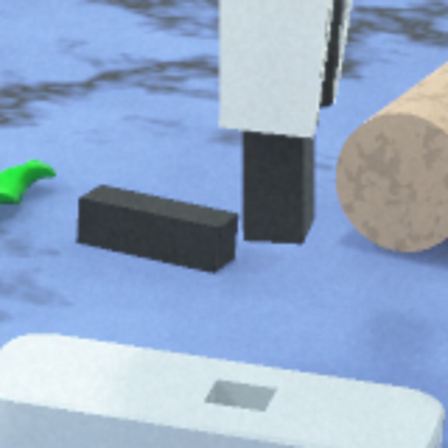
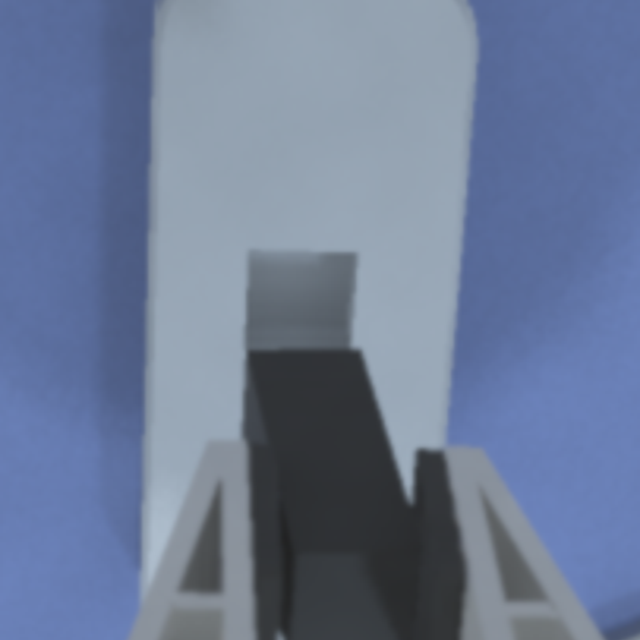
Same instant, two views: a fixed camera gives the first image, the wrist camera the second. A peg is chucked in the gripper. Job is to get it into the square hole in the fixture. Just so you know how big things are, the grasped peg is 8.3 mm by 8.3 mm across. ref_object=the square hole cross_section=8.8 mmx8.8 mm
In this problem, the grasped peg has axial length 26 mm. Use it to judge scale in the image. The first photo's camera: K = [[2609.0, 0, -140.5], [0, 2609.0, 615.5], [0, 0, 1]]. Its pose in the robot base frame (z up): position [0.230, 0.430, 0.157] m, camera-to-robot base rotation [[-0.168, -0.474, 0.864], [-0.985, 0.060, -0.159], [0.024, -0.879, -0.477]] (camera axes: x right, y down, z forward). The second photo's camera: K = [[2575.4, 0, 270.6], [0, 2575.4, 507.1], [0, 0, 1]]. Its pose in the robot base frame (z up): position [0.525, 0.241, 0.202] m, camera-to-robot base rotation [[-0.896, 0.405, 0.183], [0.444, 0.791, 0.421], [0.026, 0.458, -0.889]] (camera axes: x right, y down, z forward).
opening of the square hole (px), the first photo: (240, 395)
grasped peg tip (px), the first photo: (279, 230)
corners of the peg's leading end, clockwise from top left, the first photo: (255, 216), (314, 220), (303, 245), (243, 241)
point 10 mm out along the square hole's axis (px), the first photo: (247, 329)
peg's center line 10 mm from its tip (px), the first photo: (278, 162)
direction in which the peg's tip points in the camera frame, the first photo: [0.09, 0.84, 0.53]
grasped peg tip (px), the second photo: (299, 398)
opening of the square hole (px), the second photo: (300, 302)
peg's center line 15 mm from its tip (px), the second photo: (329, 509)
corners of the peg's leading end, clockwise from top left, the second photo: (245, 348), (360, 346), (352, 446), (240, 448)
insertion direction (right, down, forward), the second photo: [-0.03, -0.46, 0.89]
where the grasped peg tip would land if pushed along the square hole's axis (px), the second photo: (289, 269)
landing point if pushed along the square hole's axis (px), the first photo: (261, 395)
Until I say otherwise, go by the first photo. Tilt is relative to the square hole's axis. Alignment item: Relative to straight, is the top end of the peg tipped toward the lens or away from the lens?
The top end is tipped 5° toward the lens.
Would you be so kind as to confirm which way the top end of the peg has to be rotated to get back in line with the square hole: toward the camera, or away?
Away
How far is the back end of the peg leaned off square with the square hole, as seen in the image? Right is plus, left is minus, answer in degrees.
-6°
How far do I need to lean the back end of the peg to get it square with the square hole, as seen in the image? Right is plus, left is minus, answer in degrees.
6°
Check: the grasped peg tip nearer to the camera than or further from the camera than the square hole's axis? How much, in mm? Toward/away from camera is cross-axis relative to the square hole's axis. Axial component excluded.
1 mm further
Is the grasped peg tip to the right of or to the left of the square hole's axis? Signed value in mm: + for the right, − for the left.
3
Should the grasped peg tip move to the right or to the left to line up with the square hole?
left
